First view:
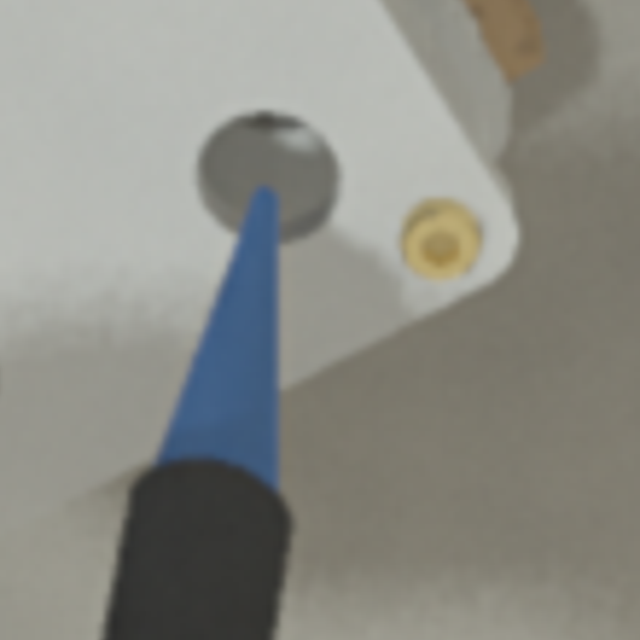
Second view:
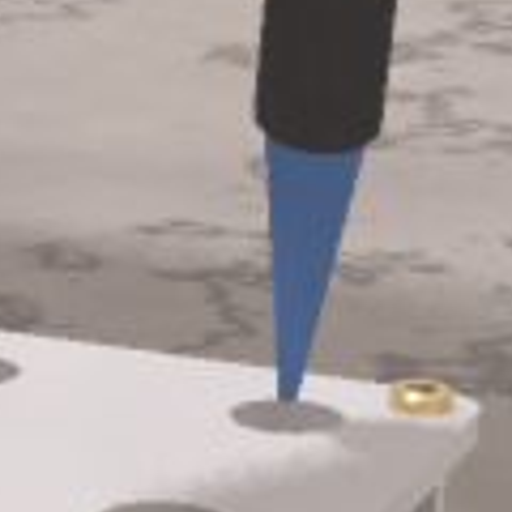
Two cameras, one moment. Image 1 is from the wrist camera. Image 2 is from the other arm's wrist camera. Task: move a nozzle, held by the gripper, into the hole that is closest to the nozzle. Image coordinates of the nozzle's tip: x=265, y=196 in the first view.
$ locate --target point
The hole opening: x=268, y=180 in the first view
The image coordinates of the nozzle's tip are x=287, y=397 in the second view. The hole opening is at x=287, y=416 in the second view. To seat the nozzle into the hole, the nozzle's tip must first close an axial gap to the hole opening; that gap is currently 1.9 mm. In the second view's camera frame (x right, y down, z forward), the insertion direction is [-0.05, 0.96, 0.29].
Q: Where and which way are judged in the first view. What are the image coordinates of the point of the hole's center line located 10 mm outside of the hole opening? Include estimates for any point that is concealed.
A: x=264, y=262
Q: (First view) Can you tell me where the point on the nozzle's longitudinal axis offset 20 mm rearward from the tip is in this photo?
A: x=227, y=416
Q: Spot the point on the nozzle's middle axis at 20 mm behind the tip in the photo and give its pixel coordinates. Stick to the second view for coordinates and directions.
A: x=308, y=204
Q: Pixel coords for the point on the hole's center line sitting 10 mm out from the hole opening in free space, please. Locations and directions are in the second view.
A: x=292, y=311
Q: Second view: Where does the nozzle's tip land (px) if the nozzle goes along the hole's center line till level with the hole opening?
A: x=286, y=417
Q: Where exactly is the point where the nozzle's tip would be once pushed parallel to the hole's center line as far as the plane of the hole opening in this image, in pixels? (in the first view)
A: x=266, y=181
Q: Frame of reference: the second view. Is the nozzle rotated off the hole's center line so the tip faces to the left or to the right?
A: left
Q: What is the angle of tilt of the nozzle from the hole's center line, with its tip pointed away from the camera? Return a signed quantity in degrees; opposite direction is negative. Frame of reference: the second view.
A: 14
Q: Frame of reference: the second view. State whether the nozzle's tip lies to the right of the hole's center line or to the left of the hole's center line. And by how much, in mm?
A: 0.0 mm
